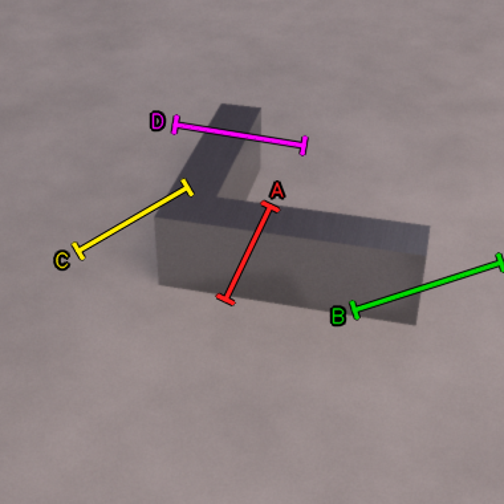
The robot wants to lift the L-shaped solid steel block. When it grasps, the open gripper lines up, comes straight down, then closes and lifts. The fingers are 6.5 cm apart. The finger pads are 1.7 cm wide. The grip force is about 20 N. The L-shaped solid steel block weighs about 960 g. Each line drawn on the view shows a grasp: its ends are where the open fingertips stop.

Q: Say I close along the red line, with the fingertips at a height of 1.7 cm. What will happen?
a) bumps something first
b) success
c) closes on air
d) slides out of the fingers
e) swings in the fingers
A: b
